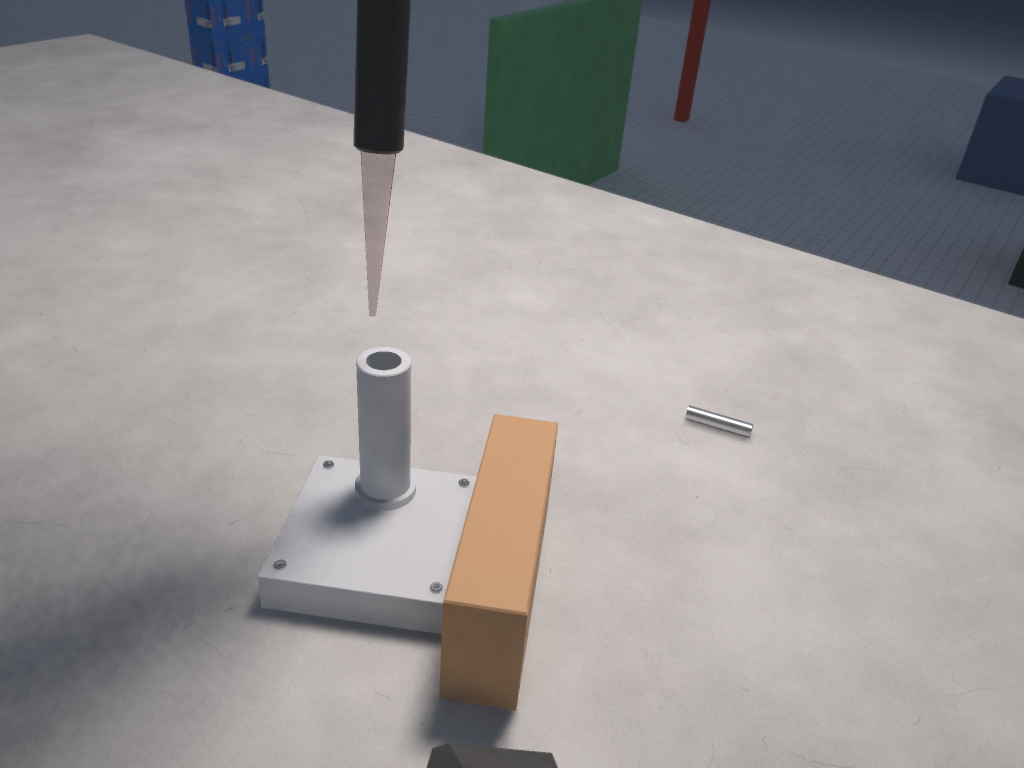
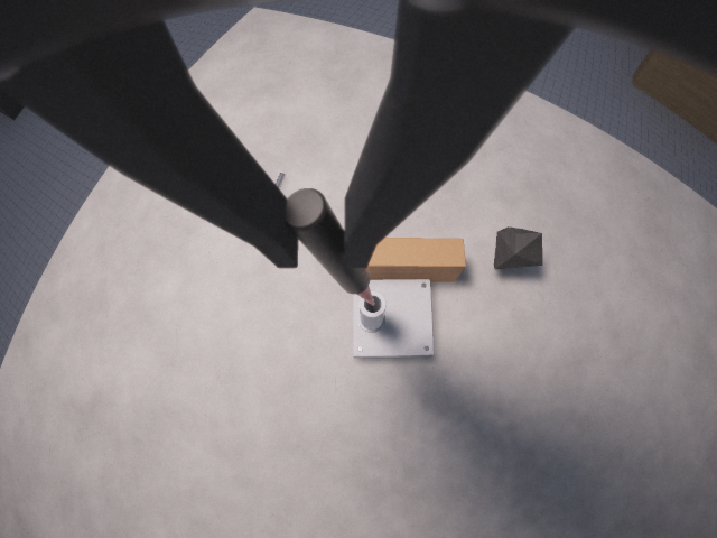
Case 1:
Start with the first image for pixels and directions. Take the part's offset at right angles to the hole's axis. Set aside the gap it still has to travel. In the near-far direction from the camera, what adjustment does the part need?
Move it nearer the camera.
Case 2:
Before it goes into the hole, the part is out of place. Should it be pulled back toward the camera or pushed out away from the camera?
Pulled back
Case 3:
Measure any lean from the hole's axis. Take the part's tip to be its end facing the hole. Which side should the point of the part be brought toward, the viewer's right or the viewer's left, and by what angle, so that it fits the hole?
The viewer's right, 3°
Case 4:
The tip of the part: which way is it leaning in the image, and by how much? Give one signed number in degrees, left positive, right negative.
3°
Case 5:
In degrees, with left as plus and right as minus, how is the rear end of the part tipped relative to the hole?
-3°
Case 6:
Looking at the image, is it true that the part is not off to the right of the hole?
Yes
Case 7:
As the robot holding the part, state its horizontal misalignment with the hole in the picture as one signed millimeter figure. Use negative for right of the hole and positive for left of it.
+3.4 mm
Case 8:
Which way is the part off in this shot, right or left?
It's off to the left.
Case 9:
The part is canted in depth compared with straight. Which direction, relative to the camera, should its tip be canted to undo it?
Away from the camera
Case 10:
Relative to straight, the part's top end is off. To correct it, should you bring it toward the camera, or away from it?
toward
